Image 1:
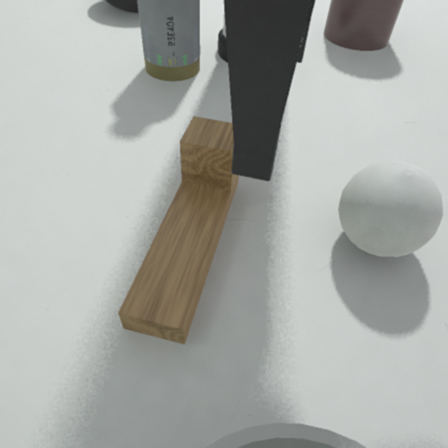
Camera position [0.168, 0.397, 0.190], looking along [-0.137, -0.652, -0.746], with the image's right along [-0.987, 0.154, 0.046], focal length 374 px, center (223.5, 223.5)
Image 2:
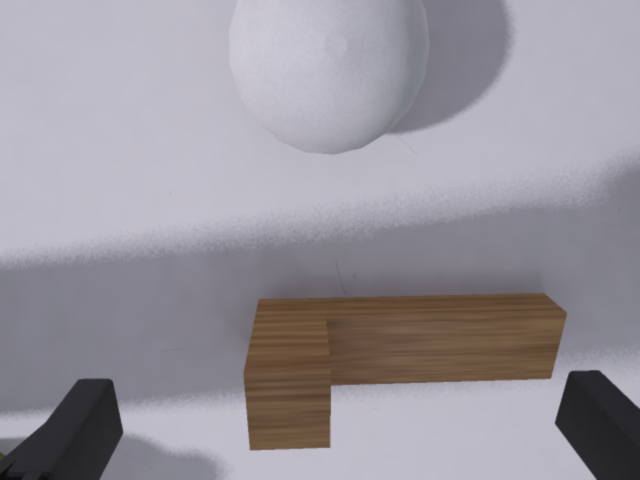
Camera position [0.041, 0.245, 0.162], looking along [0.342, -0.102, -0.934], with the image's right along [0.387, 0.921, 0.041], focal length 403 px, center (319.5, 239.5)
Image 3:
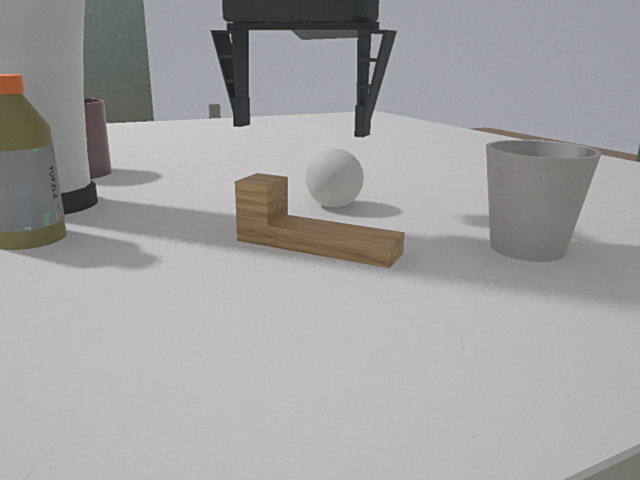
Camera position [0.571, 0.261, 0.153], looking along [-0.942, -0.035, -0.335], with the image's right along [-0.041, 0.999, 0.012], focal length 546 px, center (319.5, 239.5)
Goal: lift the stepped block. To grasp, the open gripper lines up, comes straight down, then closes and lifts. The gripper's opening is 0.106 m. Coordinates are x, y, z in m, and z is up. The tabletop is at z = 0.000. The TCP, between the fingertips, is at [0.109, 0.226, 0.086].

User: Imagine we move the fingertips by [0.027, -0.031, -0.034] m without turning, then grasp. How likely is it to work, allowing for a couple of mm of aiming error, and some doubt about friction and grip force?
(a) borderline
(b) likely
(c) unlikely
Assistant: a

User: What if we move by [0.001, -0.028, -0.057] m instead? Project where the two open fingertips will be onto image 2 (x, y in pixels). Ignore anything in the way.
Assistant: [120, 319] and [400, 316]
